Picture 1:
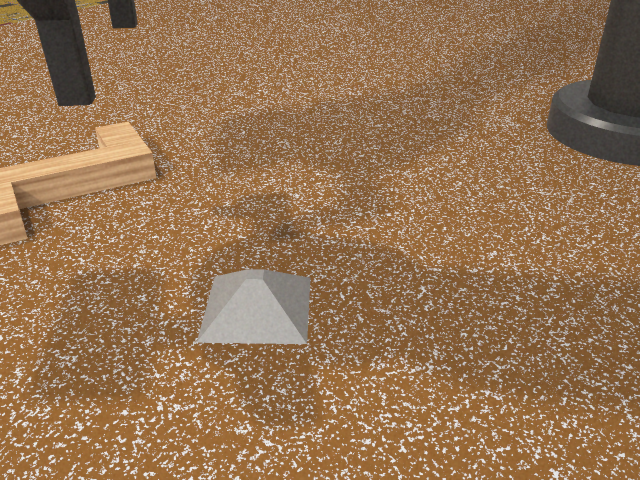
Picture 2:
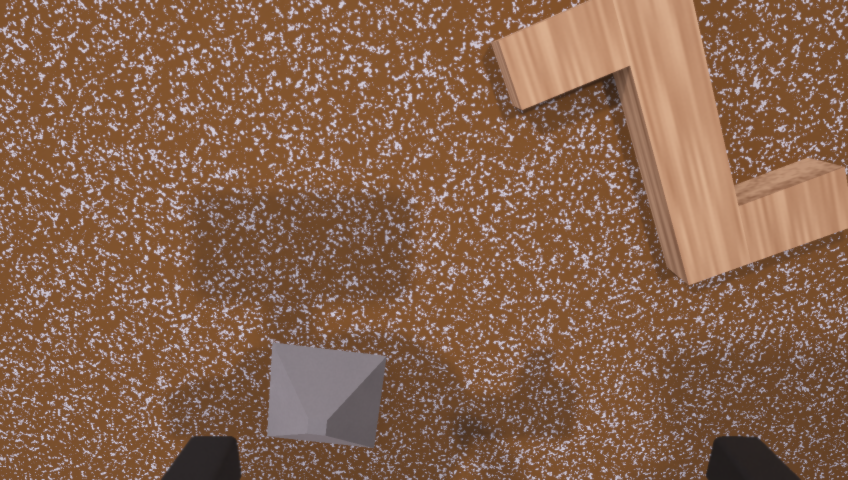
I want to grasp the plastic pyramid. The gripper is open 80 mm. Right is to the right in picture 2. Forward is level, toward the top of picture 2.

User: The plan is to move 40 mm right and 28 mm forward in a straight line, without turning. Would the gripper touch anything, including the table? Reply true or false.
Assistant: false
